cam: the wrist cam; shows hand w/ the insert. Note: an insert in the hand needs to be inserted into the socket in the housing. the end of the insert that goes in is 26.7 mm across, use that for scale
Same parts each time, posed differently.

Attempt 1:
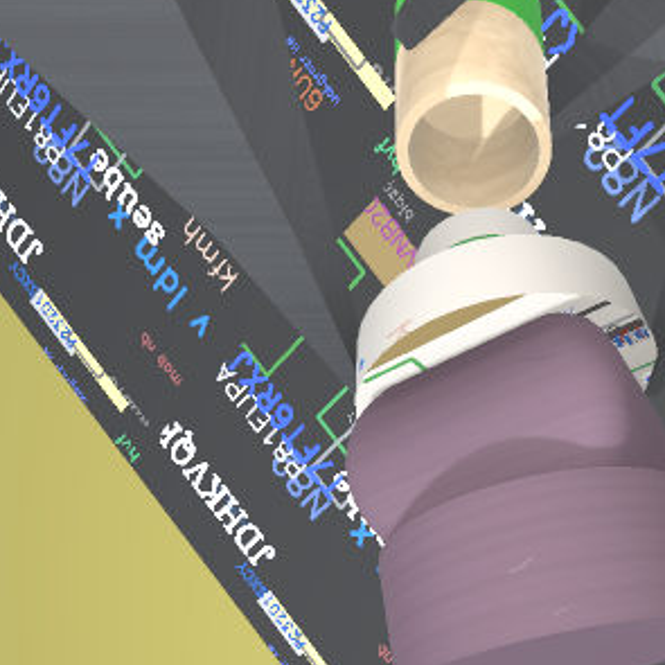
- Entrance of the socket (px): [474, 155]

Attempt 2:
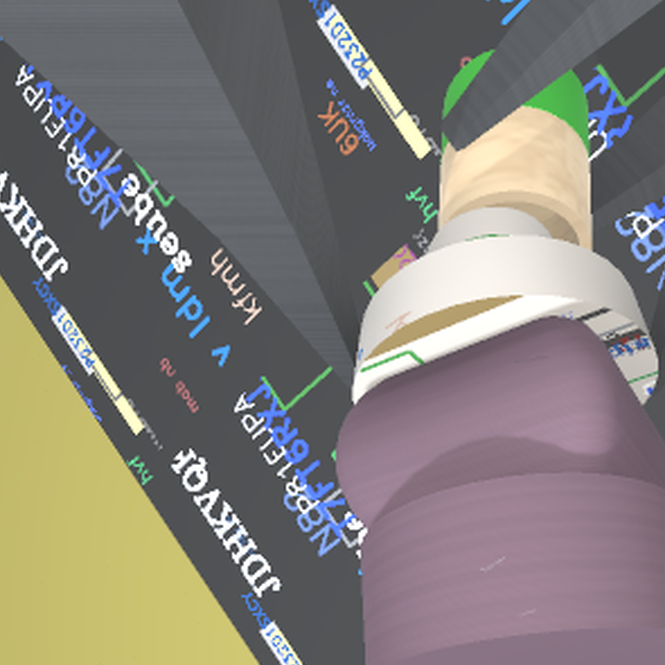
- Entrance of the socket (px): [514, 253]

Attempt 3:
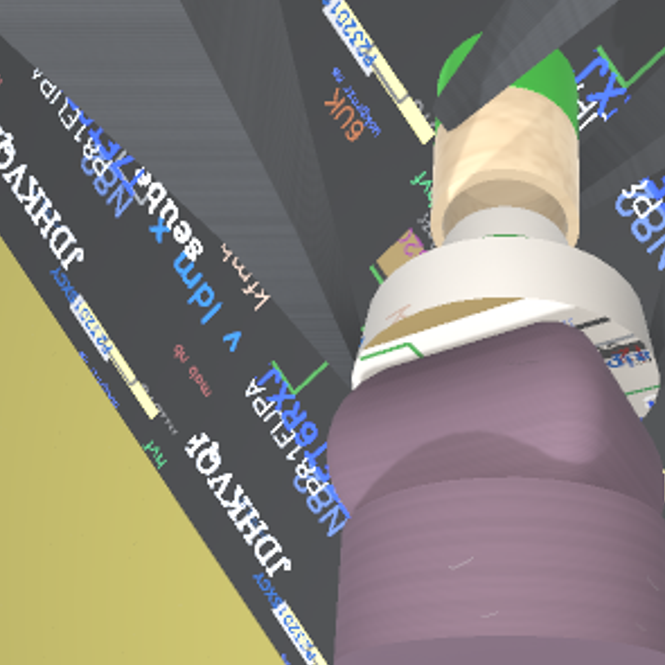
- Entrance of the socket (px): [504, 230]

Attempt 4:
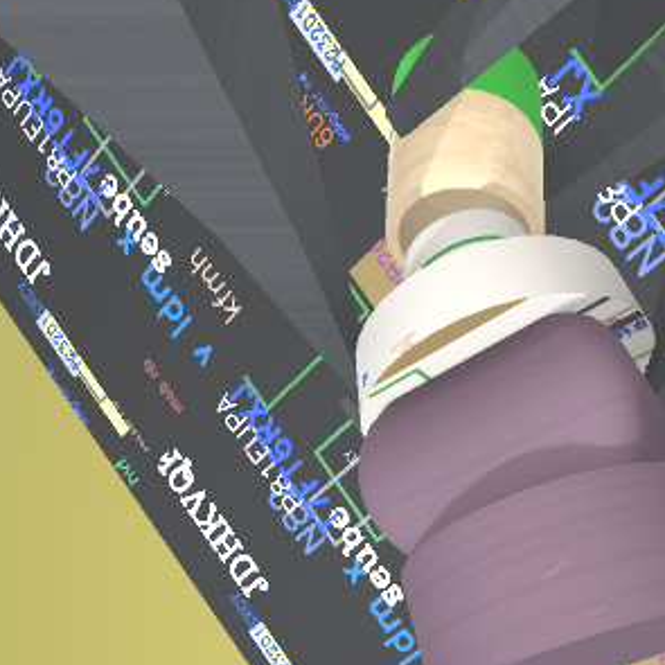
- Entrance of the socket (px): [465, 242]

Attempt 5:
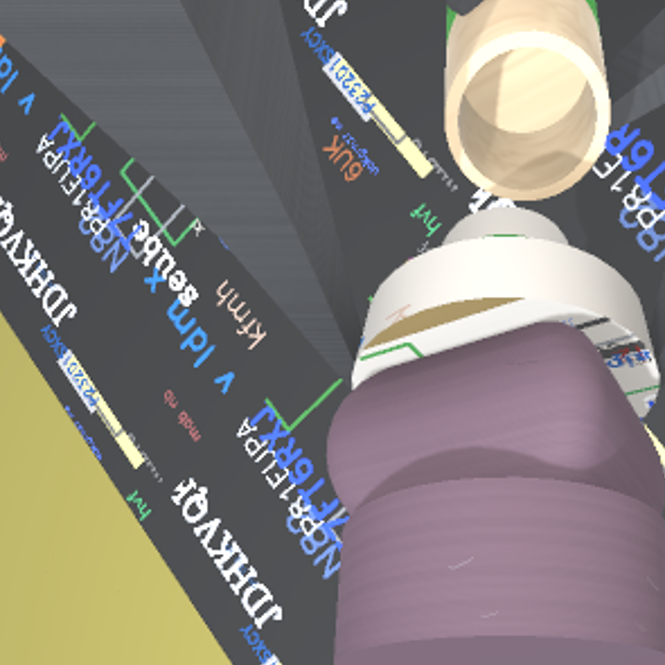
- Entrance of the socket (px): [527, 124]

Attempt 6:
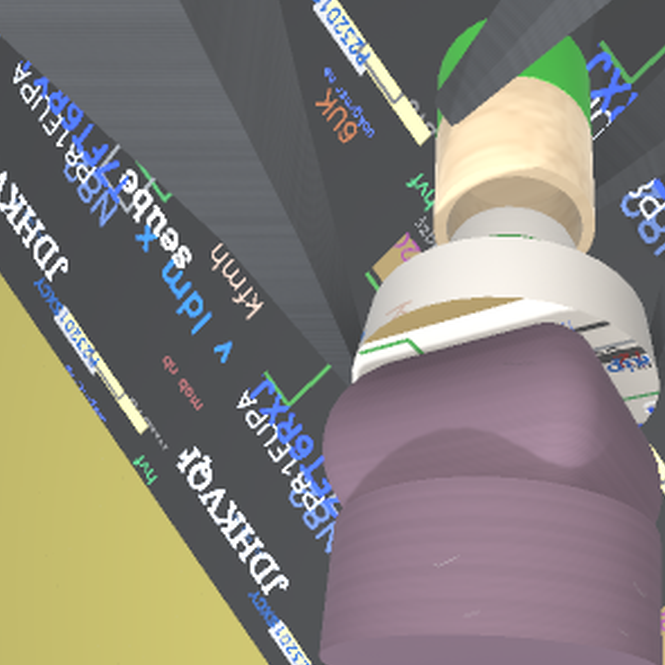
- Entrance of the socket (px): [514, 232]

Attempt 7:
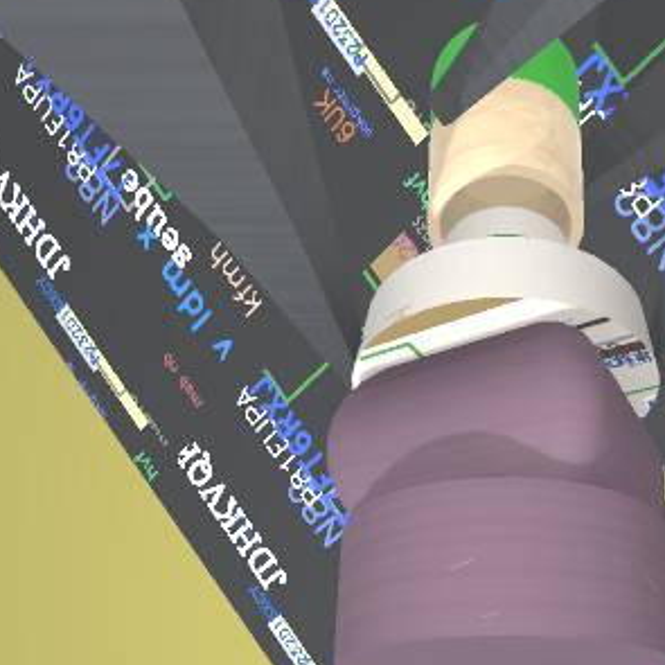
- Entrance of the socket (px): [505, 230]
